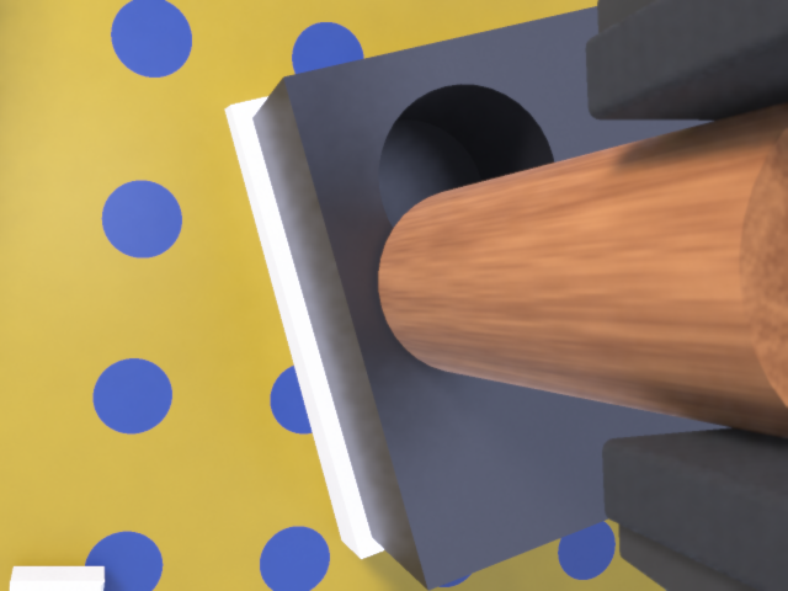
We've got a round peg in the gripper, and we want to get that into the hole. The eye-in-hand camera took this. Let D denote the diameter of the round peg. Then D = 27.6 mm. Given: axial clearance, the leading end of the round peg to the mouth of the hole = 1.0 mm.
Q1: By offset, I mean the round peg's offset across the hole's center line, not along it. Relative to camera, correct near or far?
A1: Far

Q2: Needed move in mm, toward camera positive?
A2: -4.2 mm

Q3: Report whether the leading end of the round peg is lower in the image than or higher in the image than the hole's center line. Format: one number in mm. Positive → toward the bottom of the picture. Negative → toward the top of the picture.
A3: 15.0

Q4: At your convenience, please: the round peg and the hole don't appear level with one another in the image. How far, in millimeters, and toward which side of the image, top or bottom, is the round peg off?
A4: Toward the bottom, 15.0 mm

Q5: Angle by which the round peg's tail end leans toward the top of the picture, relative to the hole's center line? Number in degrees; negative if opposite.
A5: -0.8

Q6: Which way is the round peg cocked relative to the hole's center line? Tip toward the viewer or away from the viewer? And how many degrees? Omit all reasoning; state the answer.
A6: 3.2 degrees toward

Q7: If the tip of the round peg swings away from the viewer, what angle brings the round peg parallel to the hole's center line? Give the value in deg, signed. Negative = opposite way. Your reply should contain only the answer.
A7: 3.2

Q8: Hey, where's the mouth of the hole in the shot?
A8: (470, 179)

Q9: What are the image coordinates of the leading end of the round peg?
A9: (465, 281)

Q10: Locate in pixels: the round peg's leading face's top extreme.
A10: (448, 191)

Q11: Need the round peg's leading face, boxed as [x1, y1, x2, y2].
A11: [379, 190, 545, 372]

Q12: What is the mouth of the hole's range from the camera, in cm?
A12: 14.6 cm

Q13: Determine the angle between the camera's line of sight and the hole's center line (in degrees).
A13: 22.1

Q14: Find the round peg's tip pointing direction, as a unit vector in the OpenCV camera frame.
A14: [-0.34, 0.00, 0.94]

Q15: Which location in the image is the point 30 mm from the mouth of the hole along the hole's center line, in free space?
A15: (558, 149)

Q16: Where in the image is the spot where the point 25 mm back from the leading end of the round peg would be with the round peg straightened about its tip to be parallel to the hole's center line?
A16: (535, 278)

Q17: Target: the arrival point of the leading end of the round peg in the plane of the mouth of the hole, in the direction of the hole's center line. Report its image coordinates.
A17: (462, 281)
